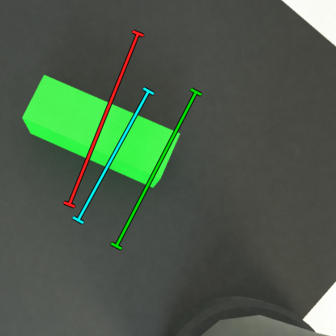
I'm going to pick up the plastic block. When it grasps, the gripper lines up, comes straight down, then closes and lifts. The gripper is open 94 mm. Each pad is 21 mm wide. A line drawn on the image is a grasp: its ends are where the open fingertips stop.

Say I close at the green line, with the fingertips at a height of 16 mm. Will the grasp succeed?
Yes
